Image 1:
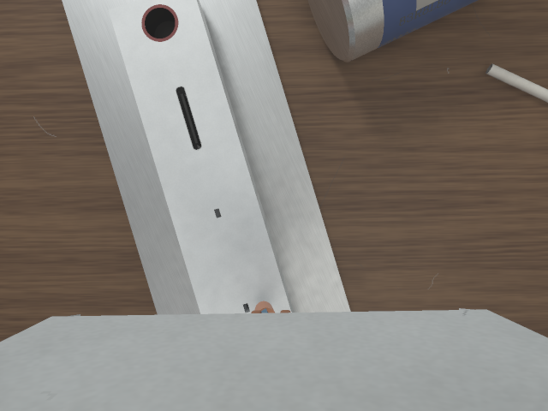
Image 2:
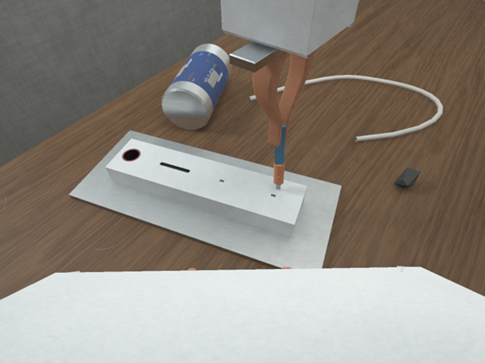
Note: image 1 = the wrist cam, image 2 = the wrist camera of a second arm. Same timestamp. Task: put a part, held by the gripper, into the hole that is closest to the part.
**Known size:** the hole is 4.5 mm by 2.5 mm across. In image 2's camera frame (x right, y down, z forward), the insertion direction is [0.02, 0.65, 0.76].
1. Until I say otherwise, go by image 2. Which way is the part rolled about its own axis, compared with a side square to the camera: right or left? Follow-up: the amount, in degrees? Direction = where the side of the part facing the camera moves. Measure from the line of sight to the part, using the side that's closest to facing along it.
Unclear from this view: probably between 48 degrees left and 14 degrees right. I'd look again from closer, or from another side.
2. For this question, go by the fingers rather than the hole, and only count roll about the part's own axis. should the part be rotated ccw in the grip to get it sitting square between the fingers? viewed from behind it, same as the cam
no
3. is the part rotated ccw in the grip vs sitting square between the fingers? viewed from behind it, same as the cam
yes
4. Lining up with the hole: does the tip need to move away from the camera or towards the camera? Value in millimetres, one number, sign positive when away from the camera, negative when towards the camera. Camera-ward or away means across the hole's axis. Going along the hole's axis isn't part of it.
-7.5
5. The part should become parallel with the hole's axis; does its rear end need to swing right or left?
right
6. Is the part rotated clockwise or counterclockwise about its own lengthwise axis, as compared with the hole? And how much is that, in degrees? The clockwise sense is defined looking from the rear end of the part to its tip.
Hard to tell from this view: somewhere between 9 degrees clockwise and 20 degrees counterclockwise. A closer look or another angle would help.
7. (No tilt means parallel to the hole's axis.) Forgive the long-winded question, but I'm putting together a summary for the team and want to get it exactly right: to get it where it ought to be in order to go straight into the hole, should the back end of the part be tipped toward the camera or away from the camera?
Toward
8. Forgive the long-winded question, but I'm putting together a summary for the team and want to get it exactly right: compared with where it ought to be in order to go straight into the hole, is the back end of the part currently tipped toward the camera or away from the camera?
Away
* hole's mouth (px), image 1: (246, 308)
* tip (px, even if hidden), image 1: (263, 307)
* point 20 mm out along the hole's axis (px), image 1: (241, 320)
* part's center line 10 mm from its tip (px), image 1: (264, 311)
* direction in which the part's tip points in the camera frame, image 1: [-0.08, 0.11, 0.99]
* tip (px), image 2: (278, 189)
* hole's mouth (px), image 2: (273, 195)
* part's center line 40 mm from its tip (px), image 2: (279, 153)
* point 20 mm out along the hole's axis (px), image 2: (274, 180)
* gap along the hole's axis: 0.3 mm
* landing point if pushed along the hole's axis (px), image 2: (278, 189)
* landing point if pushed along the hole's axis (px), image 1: (263, 307)
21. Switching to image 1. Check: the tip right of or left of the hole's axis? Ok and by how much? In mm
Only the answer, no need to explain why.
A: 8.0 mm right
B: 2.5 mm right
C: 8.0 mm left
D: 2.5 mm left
A
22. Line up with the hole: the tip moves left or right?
left
